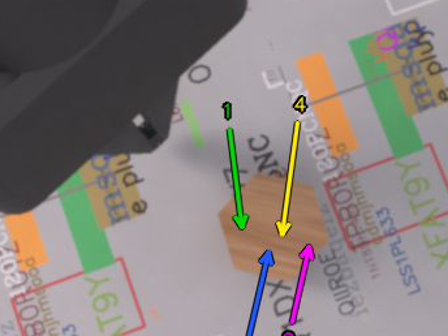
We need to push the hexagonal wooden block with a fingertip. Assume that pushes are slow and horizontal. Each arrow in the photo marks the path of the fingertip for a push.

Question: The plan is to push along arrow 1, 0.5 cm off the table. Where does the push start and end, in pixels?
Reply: From (229, 129) to (241, 227)

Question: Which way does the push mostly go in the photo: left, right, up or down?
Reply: down

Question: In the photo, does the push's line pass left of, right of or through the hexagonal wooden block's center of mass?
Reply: Left of it

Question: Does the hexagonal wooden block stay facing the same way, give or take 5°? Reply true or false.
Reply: false
